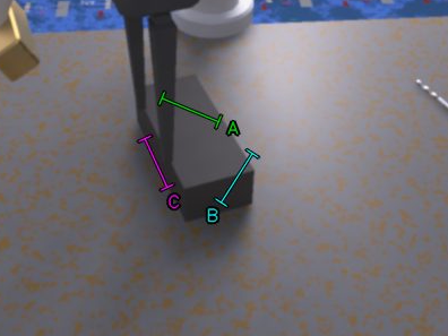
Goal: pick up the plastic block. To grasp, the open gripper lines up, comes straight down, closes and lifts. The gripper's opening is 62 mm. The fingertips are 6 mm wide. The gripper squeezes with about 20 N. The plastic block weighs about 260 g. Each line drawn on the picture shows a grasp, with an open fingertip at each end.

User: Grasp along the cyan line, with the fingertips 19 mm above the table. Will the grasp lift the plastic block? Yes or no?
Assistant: No
